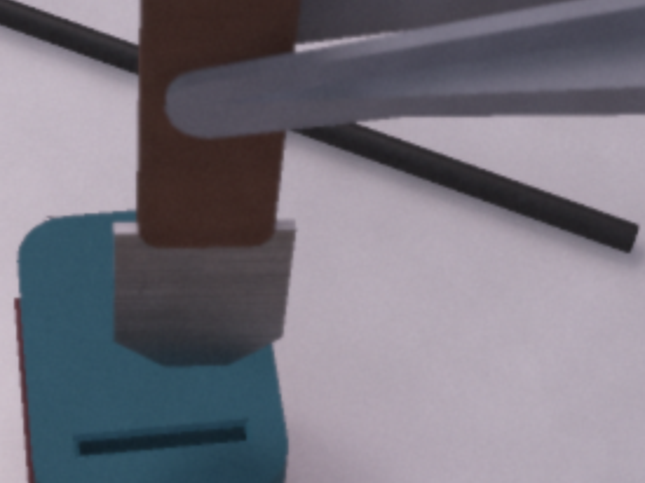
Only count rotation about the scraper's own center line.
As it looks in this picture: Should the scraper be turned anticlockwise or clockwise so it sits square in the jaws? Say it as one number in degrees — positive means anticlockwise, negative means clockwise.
-7.0

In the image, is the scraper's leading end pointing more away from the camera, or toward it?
Away

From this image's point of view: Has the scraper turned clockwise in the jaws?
No

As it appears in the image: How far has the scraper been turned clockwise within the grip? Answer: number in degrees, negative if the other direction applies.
-7.0

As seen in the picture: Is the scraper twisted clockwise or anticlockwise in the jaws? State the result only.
Anticlockwise
